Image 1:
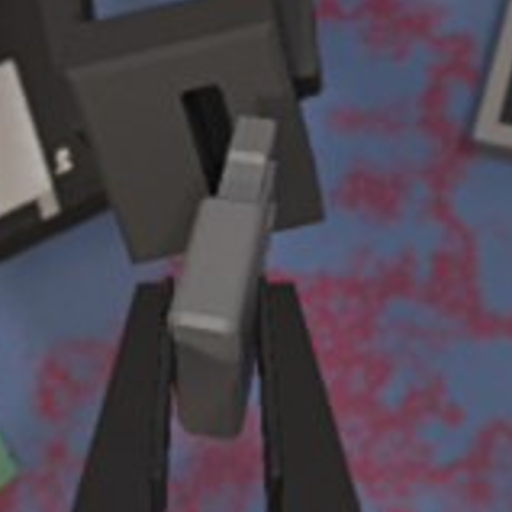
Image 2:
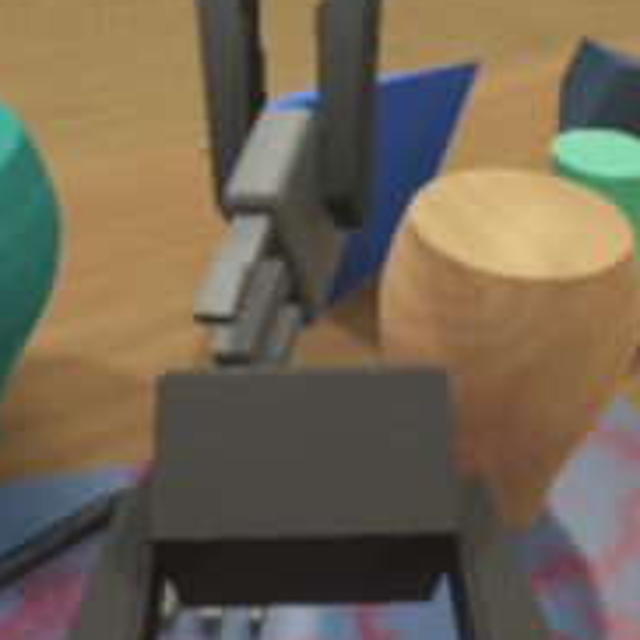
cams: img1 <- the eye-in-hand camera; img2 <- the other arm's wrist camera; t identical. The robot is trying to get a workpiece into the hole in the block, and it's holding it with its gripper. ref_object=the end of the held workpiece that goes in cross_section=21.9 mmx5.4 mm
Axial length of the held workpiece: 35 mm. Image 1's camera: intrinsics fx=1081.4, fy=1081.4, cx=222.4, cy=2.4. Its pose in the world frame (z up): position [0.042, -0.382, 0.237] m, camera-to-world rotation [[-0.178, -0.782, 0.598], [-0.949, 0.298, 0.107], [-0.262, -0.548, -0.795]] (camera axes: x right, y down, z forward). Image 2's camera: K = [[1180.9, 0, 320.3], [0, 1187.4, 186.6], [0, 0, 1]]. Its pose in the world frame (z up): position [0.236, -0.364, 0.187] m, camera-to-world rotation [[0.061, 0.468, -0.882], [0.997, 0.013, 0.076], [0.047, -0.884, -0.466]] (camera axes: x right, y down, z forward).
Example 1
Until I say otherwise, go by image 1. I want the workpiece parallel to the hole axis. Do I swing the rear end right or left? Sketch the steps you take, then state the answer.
Leading end at (257, 166)
30 mm back along its center line: (214, 346)
If it were straight, that would be at (269, 296)
The difference has a component of 57.6 px left
At about 8.28 px/mm, that's 57.6 / 8.28 = 7.0 mm
Its rear end leans asin(7.0 / 30) = 13° that way, so its leading end points right
Answer: right
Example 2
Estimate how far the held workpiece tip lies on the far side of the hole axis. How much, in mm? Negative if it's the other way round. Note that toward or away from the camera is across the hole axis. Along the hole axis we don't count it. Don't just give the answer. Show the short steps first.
Image 1: leading end at (257, 166), hole at (219, 153)
Image 2: leading end at (232, 365), hole at (279, 418)
Let g be the gap along the axis, d the offset away from image 1's camera, and s the offset to the right in image 1
s ≈ 5.6 mm
In image 1 it looks 2.0 mm out along the axis: 0.5 g + 0.87 d - 0.03 s = 2.0
In image 2 it looks 6.5 mm out along the axis: 0.94 g - 0.32 d - 0.07 s = 6.5
Solving: g = 6.8 mm, d = -1.4 mm
Answer: -1.4
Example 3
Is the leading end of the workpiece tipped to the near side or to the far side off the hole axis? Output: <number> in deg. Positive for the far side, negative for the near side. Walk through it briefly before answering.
If it were straight, the workpiece would be seen about 31° from end-on
It's seen about 49° from end-on
Its rear end leans 49 - 31 = 18° to the far side, so its leading end points to the near side
Answer: -18
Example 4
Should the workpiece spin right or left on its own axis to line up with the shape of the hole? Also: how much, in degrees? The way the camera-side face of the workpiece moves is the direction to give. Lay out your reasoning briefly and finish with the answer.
Across its leading end, its midline runs from (239, 163) to (276, 168)
Matched to the hole, that would run from (240, 166) to (275, 165)
So it's rolled about 15° right
Answer: 15 deg left
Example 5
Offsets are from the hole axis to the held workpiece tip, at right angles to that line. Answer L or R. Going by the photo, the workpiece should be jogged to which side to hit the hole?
L
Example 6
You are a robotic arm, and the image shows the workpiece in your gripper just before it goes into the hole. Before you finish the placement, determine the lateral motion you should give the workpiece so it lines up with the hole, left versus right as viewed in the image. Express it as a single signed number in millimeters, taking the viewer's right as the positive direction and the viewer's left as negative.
-5.6 mm
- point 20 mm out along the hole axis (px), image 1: (220, 228)
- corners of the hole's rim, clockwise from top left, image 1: (178, 92), (220, 82), (257, 211), (218, 220)
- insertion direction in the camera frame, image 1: [-0.01, -0.38, 0.93]
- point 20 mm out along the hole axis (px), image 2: (278, 270)
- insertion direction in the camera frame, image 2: [0.03, 0.86, -0.50]
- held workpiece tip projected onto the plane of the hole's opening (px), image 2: (231, 418)
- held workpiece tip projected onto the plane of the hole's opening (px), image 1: (255, 142)
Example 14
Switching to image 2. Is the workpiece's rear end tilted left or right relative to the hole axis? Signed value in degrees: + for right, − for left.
17
